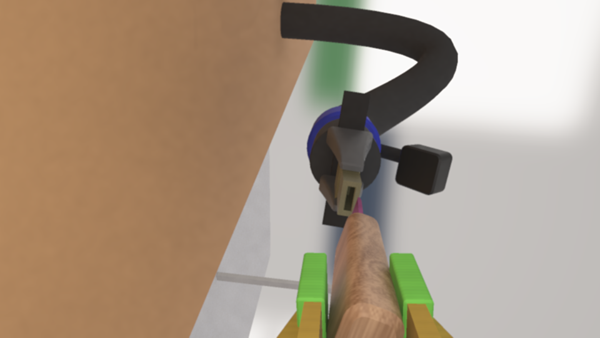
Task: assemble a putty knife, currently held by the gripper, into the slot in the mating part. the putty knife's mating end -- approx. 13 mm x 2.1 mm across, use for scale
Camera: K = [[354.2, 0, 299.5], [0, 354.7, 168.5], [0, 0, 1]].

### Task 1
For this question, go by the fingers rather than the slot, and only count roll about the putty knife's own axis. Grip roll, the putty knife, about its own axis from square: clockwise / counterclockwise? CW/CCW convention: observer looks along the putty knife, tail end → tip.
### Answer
clockwise
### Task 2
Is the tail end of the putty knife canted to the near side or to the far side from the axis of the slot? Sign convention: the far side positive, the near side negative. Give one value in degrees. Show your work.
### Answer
Tip at (355, 207)
50 mm back along its center line: (356, 238)
If it were straight, that would be at (361, 250)
The difference has a component of 12.6 px to the near side
At about 2.17 px/mm, that's 12.6 / 2.17 = 5.8 mm
Its tail end leans asin(5.8 / 50) = 7° that way, so its tip points to the far side
Answer: -7
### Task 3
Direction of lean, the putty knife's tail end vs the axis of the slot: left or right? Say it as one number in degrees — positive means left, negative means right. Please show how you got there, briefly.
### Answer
Tip at (355, 207)
50 mm back along its center line: (356, 238)
If it were straight, that would be at (361, 250)
The difference has a component of 3.2 px left
At about 2.39 px/mm, that's 3.2 / 2.39 = 1.3 mm
Its tail end leans asin(1.3 / 50) = 1° that way, so its tip points right
Answer: +1
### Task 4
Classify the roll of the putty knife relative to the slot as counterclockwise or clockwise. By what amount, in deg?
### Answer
clockwise, 10°
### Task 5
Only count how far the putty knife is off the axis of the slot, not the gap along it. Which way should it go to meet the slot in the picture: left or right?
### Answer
Left
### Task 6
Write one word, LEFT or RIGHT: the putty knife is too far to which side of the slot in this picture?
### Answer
RIGHT
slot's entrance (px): (349, 199)
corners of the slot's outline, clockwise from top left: (348, 186), (355, 187), (350, 211), (343, 210)
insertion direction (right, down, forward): [0.10, -0.26, 0.96]
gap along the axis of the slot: 13.9 mm
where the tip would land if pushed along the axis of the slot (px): (353, 198)
